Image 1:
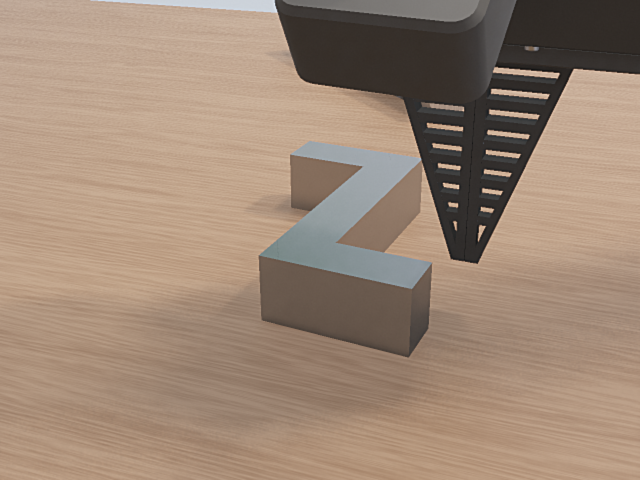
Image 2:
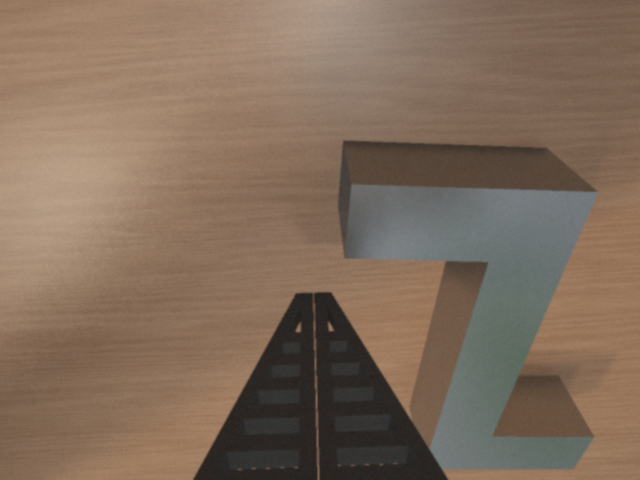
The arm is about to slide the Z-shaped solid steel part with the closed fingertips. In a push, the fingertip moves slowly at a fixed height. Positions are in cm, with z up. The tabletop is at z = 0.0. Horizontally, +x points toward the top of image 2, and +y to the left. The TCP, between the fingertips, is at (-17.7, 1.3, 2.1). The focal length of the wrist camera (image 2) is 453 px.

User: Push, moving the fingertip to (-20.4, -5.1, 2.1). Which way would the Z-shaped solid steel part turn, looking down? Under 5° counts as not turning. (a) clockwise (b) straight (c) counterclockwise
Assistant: b

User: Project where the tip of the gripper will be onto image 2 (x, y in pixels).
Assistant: (518, 361)

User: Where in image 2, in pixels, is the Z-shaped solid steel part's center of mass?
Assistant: (476, 330)
